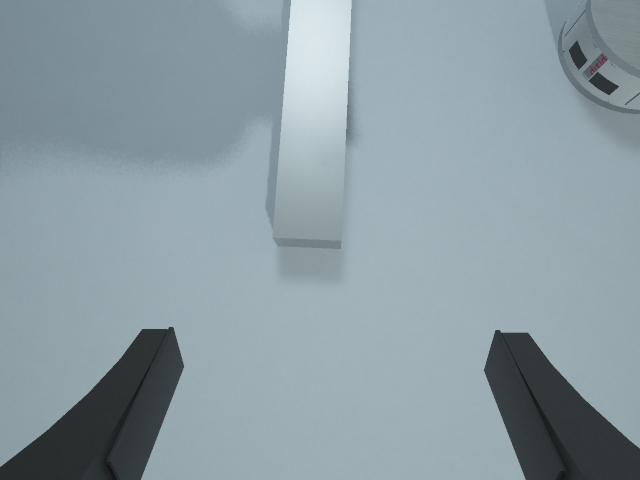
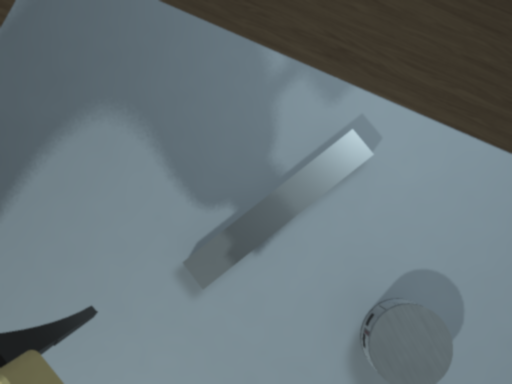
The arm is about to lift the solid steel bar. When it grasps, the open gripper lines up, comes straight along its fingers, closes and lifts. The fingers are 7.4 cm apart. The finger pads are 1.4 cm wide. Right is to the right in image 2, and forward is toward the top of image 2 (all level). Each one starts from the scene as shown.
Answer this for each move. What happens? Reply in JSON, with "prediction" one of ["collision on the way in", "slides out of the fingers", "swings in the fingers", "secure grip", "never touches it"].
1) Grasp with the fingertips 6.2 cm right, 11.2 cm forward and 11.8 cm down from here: {"prediction": "collision on the way in"}
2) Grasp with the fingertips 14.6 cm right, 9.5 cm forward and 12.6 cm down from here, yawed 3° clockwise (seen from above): {"prediction": "collision on the way in"}
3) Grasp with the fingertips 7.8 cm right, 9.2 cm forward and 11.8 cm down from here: {"prediction": "swings in the fingers"}
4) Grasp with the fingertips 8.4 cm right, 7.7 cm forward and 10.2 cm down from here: {"prediction": "never touches it"}
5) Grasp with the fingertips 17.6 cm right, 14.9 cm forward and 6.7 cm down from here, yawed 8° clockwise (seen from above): {"prediction": "never touches it"}
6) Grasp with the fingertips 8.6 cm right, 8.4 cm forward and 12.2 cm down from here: {"prediction": "swings in the fingers"}
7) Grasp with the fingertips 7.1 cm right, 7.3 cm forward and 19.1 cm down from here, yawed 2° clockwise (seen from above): {"prediction": "collision on the way in"}
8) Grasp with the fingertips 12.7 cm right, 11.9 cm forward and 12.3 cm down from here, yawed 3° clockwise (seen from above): {"prediction": "secure grip"}
